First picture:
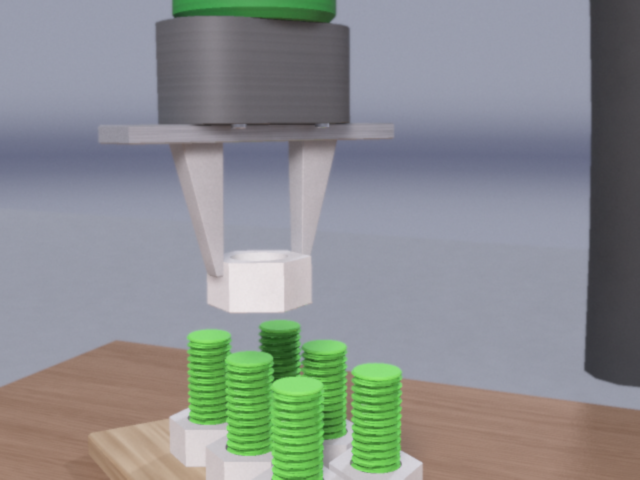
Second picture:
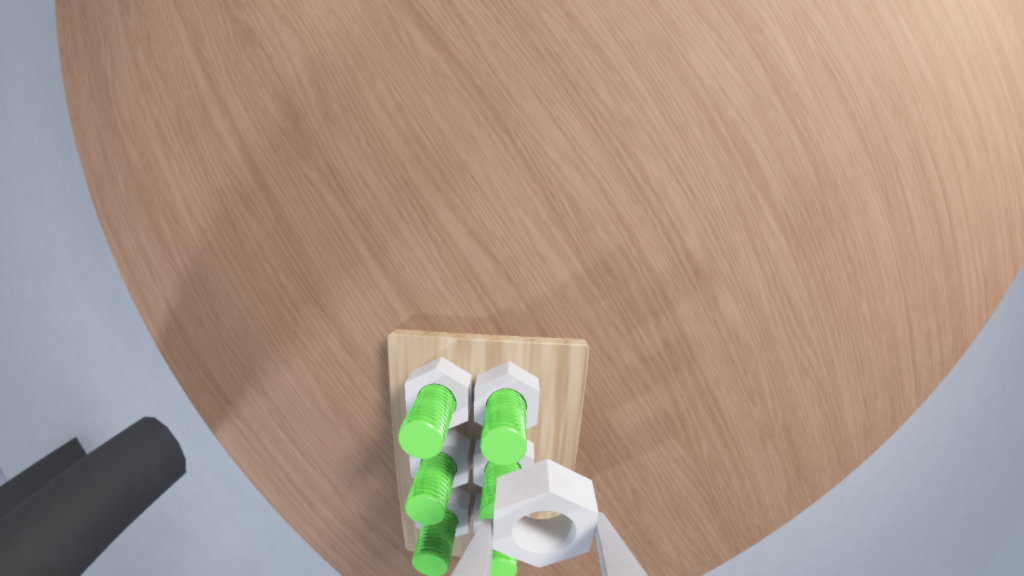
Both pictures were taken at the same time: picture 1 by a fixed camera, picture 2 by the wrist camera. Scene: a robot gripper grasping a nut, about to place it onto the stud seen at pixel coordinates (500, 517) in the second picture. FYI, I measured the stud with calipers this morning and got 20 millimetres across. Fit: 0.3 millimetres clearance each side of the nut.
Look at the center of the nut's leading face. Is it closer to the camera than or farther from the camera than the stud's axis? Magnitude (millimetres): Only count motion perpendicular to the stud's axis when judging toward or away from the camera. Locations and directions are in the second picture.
closer, 38.6 mm
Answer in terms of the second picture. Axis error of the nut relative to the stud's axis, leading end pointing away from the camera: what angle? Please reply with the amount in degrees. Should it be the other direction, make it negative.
-2
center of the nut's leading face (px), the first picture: x=259, y=303
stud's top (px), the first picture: x=249, y=357
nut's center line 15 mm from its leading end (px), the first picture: x=259, y=262
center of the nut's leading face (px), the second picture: x=542, y=499
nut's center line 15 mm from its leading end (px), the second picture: x=543, y=528
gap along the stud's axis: 31.9 mm
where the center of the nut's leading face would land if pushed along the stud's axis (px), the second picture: x=539, y=450
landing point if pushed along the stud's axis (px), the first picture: x=260, y=389
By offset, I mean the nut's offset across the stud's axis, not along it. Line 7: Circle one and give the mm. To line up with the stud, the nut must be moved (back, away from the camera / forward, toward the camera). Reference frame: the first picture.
Back, away from the camera, 41.9 mm
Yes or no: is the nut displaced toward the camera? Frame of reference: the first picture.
Yes
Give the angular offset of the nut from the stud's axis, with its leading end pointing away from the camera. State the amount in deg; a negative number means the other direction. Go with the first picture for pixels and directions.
-2
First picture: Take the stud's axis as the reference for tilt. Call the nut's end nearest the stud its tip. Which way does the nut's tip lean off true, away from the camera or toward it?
Toward
